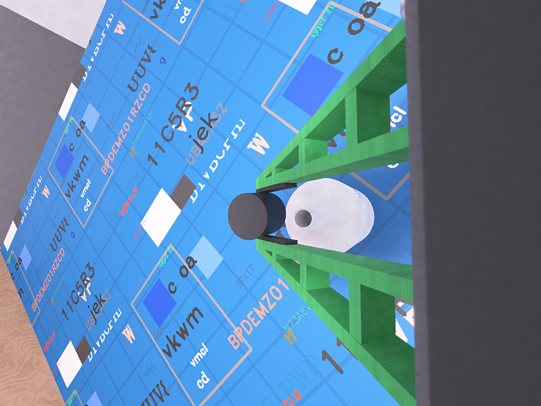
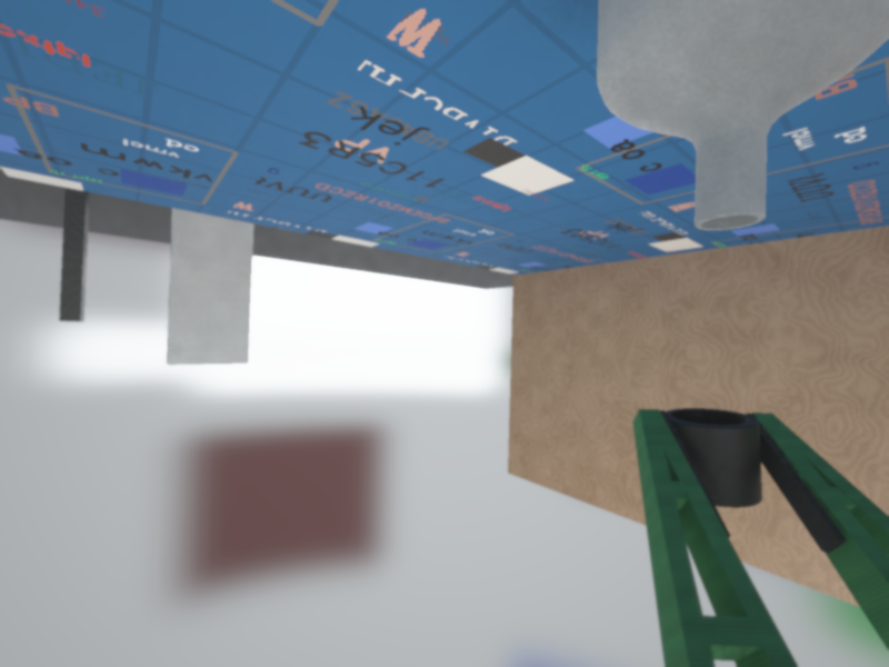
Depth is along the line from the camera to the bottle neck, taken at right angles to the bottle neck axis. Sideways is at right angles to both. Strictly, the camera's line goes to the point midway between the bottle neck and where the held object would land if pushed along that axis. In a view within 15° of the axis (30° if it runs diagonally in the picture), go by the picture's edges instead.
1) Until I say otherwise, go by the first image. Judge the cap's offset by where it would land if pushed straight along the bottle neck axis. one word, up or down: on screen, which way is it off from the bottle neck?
up
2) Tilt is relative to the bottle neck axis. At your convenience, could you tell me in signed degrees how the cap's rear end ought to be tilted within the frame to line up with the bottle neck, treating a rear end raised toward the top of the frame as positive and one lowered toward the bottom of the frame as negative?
+5°
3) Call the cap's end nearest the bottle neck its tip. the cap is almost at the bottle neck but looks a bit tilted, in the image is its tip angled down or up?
its tip is angled up.
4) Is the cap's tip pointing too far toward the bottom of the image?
No
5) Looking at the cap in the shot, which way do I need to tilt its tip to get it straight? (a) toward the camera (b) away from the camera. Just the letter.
b
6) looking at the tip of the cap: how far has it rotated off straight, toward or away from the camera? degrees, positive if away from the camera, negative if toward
-2°
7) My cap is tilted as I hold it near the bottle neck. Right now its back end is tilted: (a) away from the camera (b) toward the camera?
a
